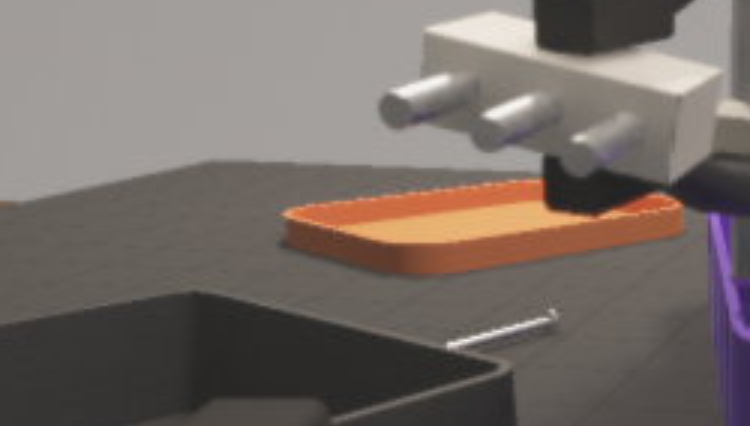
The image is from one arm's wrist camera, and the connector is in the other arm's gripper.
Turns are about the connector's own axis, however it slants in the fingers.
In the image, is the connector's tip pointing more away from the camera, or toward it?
toward

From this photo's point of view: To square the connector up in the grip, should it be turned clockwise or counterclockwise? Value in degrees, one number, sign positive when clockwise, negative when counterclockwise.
-9.5

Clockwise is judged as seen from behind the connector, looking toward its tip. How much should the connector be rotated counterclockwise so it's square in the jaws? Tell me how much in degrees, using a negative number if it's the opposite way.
-9.5
